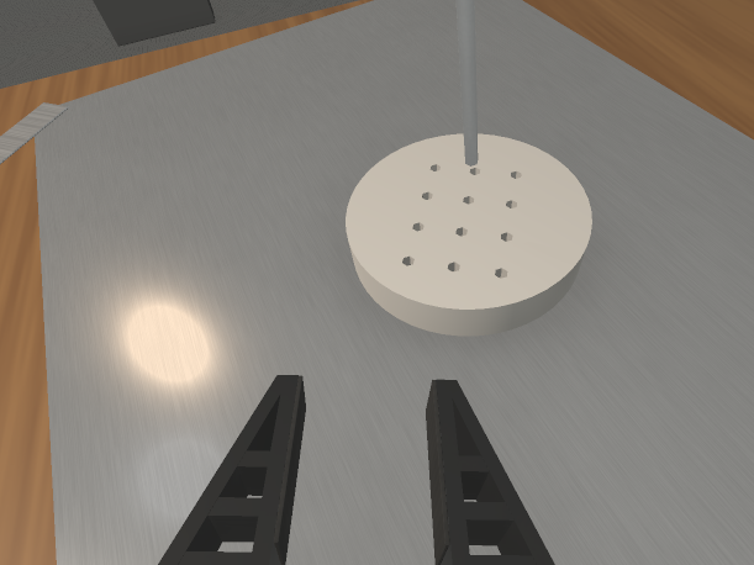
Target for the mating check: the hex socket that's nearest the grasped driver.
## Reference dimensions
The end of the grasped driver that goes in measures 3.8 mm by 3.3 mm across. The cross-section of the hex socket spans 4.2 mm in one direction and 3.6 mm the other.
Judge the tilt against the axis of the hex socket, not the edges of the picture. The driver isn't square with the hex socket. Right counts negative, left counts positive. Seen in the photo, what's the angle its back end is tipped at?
3°

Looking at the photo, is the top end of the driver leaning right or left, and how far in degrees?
Left, 3°

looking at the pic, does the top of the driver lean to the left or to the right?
left

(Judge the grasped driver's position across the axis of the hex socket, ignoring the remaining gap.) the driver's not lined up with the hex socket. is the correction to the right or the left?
to the left

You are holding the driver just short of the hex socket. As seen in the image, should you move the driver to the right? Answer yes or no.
No

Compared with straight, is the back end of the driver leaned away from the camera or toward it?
Toward the camera

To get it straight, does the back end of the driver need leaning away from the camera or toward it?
Away from the camera

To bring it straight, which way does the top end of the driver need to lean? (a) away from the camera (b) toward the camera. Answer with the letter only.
a
